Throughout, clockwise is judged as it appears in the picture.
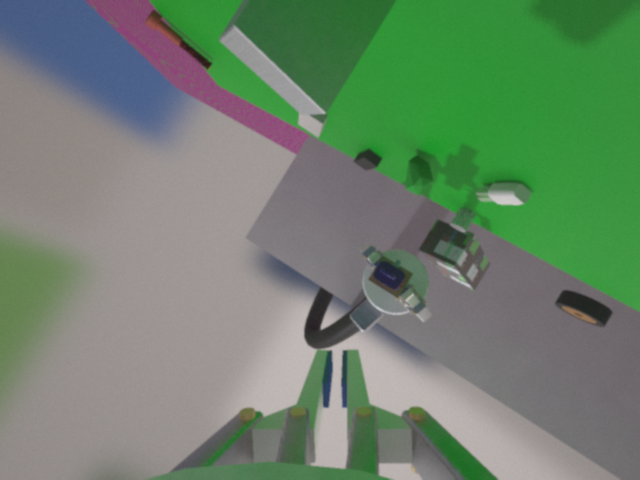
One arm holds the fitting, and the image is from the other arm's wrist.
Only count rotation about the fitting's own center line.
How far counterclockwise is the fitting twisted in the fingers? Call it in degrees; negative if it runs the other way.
17.6
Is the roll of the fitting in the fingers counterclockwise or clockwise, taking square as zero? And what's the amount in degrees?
Counterclockwise, 17.6°
